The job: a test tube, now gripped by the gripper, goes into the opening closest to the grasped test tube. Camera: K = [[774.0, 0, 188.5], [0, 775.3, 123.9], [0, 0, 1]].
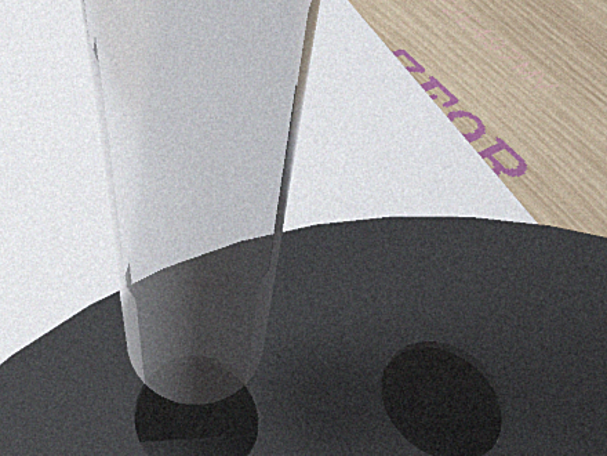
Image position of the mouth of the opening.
(197, 414)
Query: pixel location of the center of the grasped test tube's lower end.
(195, 339)
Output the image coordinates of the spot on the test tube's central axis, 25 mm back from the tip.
(196, 244)
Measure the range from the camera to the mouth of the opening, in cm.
13.5 cm
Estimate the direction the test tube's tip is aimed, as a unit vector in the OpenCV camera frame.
[0.00, 0.66, 0.75]
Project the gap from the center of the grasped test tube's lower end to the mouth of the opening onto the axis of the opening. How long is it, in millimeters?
24 mm
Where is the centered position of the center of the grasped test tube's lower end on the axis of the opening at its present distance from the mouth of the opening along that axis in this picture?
(203, 344)
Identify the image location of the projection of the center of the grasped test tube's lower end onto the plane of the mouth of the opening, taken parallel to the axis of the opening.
(189, 410)
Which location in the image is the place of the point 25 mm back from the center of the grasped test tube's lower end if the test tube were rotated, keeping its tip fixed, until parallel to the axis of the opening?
(202, 238)
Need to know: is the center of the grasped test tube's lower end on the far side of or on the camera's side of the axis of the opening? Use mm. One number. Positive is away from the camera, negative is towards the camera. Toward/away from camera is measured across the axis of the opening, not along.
1
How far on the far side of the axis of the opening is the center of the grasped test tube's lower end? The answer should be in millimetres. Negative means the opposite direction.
1
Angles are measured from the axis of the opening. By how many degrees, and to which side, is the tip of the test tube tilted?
2° to the right
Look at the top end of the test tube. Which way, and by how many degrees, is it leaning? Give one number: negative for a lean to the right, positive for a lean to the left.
+2°
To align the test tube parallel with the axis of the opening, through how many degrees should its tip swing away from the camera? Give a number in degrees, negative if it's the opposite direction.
-2
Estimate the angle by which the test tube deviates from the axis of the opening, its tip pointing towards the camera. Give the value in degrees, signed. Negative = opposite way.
-2
